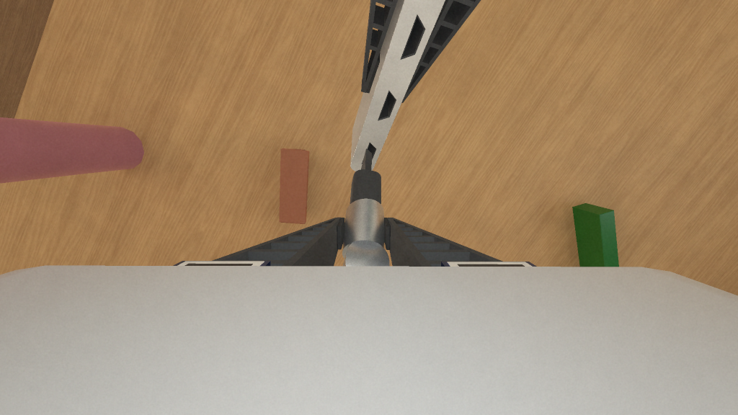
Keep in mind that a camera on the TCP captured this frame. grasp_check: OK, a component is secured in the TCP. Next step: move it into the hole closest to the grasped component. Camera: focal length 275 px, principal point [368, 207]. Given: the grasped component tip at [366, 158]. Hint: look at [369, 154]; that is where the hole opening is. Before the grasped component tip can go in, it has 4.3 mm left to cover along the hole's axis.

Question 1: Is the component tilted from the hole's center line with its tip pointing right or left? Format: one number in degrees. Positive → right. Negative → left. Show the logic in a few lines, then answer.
Tip at [366, 158]
50 mm back along its center line: [364, 216]
If it were straight, that would be at [366, 216]
The difference has a component of 1.8 px left
At about 1.69 px/mm, that's 1.8 / 1.69 = 1.1 mm
Its rear end leans asin(1.1 / 50) = 1° that way, so its tip points right
Answer: 1

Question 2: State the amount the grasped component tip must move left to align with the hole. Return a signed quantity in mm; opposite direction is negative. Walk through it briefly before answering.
Tip at [366, 158], hole at [369, 154]
Gap along the axis ≈ 4.3 mm
Pushed straight in, it lands at [366, 154]
Its miss has a component of 2.8 px left
Scale that way ≈ 1.4 px/mm
Offset = 2.8 / 1.4 = 2.0 mm
Answer: -2.0

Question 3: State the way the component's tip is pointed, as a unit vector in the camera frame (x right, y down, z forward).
[0.02, -0.79, 0.61]

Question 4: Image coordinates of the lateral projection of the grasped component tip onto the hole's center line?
[369, 158]
